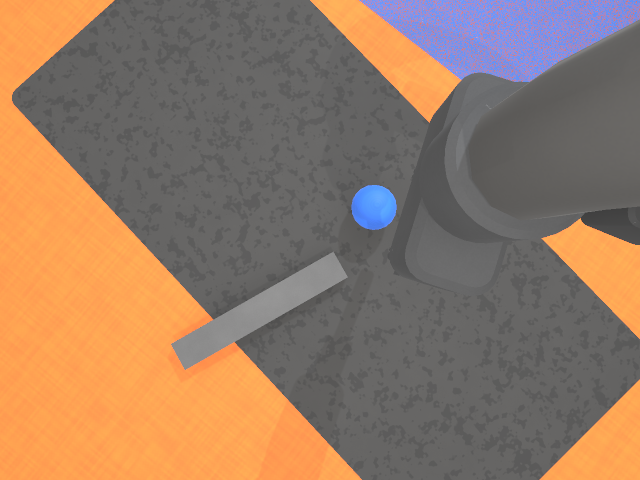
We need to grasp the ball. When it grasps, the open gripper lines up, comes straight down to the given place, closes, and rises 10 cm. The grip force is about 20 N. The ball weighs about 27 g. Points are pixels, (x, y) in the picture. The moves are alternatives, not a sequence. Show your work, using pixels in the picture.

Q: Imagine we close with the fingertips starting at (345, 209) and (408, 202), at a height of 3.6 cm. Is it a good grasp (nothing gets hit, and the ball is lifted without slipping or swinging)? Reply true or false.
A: Way in: clear.
The fingers overlap it by 0.8 cm from their tips.
They meet a corner or a slope.
That's too steep for friction to hold.
Answer: false

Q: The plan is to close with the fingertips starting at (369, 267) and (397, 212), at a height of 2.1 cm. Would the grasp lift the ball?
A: Way in: a finger hits the ball at (394, 207).
Answer: No.
